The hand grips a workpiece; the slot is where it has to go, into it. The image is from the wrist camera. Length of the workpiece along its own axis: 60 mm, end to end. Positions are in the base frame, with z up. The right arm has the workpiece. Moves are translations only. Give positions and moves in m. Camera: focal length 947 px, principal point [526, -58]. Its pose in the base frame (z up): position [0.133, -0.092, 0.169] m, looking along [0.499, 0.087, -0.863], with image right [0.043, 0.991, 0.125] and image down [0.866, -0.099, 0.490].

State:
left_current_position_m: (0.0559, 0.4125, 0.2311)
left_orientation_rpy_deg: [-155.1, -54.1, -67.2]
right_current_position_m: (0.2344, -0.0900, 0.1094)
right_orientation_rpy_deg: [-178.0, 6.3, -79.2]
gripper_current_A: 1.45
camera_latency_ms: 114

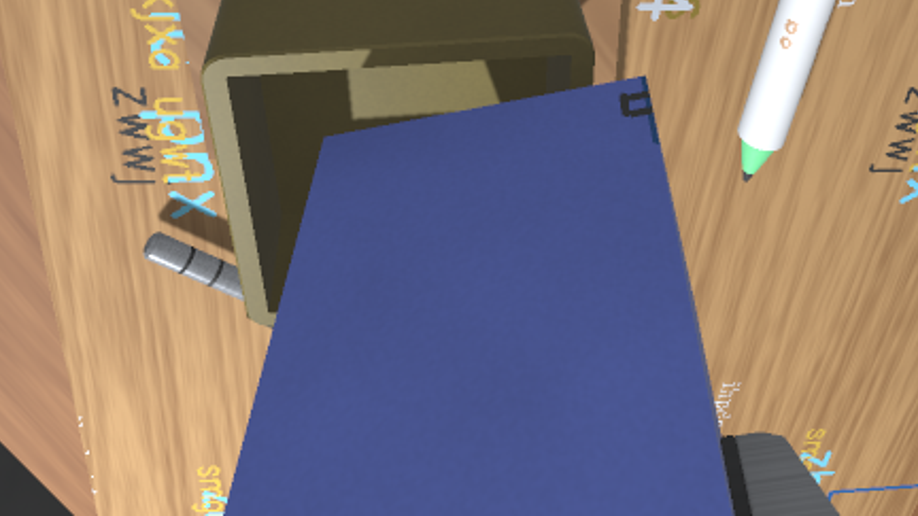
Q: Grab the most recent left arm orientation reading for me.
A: [-155.1, -54.1, -67.2]
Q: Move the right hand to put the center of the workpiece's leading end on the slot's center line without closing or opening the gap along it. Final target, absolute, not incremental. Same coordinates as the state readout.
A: (0.2303, -0.1054, 0.1094)
